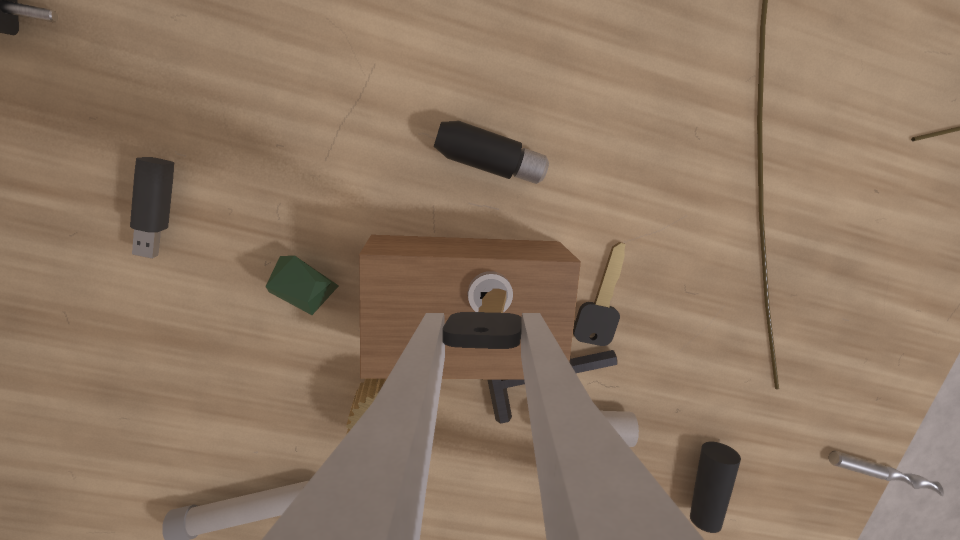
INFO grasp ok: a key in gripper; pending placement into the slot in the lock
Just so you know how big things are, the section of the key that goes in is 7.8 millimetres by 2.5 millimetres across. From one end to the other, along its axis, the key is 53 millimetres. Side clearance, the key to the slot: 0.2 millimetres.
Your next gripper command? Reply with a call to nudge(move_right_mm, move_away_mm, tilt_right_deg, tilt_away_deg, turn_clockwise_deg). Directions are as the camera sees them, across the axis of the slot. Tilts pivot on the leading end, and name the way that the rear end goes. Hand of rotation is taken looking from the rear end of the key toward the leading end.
nudge(-2.4, 7.1, 9, 9, 3)
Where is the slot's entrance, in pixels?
(490, 295)
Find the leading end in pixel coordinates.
(496, 292)
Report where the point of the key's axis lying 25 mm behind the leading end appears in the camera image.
(489, 311)
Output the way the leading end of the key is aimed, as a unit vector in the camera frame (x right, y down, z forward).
[0.11, -0.17, 0.98]
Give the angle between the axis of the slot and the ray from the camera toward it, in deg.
20
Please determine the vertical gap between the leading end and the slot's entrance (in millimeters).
17.5
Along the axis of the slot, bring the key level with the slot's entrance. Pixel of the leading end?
(490, 277)
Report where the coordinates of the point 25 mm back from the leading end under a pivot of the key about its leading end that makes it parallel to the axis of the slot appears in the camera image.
(505, 318)
